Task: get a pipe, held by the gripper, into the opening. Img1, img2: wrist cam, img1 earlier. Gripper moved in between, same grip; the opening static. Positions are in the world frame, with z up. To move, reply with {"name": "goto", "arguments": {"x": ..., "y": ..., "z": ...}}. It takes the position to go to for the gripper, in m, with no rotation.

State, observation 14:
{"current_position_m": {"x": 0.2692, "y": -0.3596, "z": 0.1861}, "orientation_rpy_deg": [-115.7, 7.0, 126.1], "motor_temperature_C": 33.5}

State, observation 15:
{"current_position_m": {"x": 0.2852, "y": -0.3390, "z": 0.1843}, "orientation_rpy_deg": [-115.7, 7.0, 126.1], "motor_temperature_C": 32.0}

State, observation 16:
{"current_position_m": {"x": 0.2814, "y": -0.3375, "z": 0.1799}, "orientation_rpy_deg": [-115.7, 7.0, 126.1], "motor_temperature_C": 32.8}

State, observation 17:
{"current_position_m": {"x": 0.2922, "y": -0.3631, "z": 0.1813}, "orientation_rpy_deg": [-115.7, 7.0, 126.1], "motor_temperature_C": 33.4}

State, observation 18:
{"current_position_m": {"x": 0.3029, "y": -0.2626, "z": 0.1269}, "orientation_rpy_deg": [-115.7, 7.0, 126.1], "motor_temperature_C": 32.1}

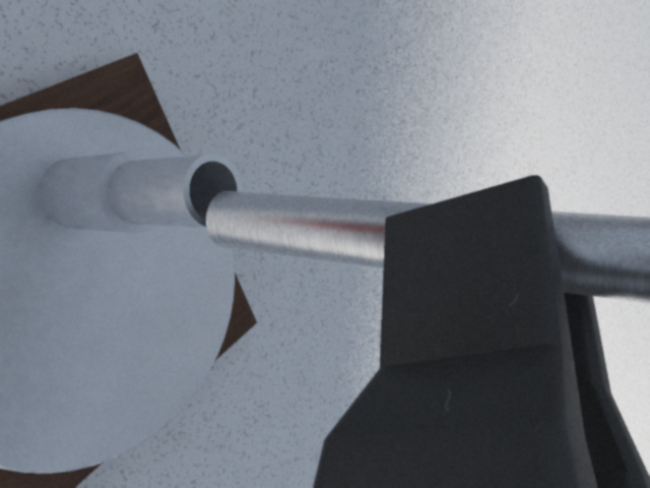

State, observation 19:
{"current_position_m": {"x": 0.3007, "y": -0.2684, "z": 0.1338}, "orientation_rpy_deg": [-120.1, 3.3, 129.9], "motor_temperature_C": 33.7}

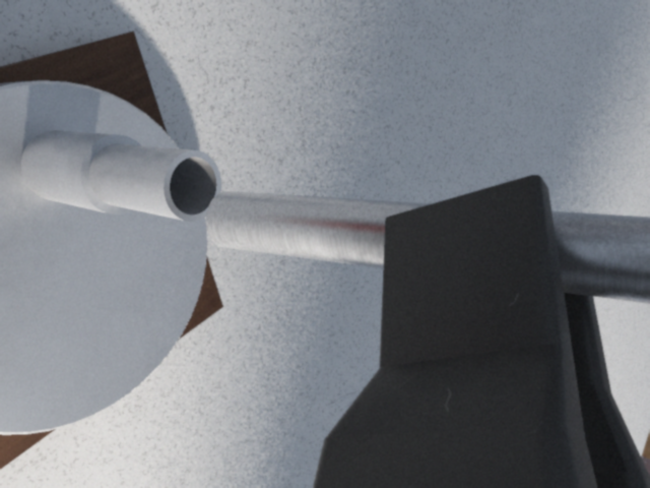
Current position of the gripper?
{"x": 0.3007, "y": -0.2684, "z": 0.1338}

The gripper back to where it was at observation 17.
{"name": "goto", "arguments": {"x": 0.2922, "y": -0.3631, "z": 0.1813}}
